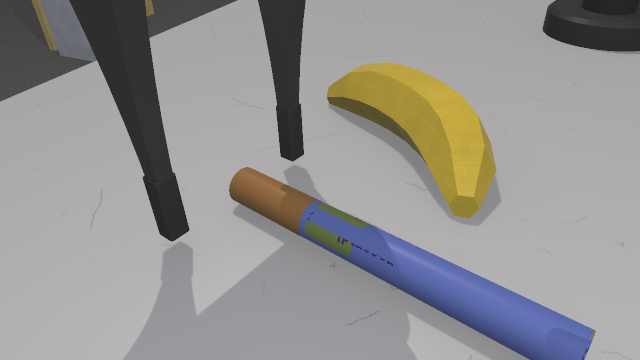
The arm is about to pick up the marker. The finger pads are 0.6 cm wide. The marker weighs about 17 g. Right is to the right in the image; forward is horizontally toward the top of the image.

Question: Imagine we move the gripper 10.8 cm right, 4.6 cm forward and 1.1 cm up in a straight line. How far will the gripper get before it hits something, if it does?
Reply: About 3.0 cm
